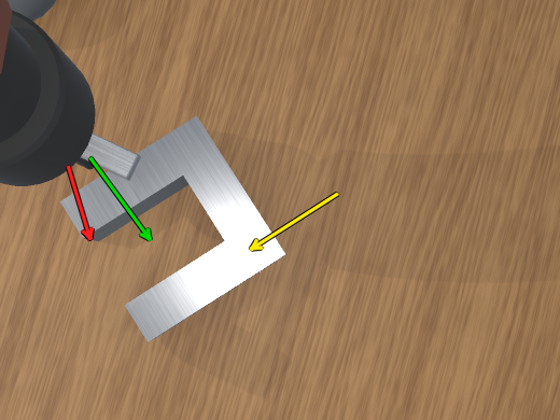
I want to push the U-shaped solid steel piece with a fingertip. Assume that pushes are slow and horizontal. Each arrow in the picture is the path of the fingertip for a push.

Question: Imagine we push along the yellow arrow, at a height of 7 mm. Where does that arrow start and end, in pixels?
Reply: From [336, 194] to [251, 248]

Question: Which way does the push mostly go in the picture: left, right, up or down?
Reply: left

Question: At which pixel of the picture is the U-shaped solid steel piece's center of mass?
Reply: [186, 224]

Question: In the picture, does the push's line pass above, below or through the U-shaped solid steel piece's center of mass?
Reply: Below it

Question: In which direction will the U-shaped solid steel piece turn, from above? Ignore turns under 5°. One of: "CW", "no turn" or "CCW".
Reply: CW
